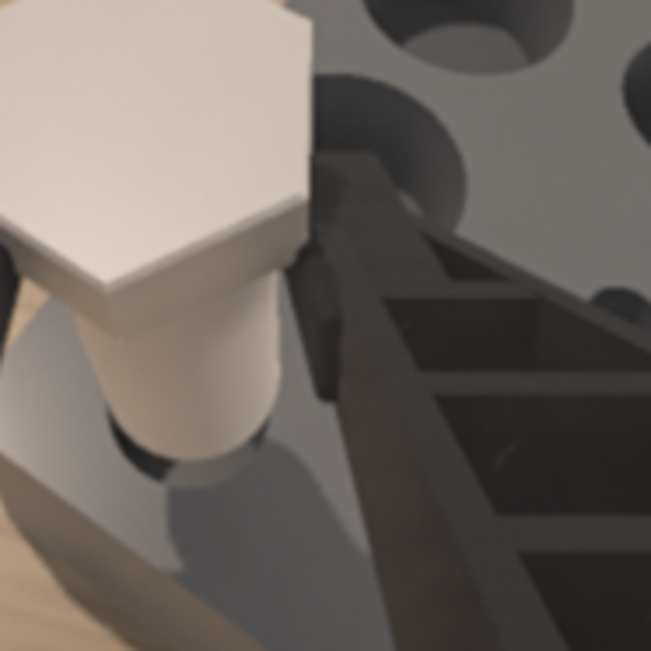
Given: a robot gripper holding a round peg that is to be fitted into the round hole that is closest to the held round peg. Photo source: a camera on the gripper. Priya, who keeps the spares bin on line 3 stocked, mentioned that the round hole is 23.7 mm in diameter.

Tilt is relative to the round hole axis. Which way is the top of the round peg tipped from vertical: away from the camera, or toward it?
toward

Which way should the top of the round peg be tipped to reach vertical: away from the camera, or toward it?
away

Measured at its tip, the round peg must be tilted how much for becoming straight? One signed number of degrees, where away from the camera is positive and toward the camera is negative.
-3°

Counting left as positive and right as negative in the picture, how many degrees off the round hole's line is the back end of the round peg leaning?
6°

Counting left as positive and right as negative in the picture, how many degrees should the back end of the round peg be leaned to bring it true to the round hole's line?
-6°

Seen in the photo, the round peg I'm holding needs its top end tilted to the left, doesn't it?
No

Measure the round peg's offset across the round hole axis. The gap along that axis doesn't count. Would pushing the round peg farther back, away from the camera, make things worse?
No

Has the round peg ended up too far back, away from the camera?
No
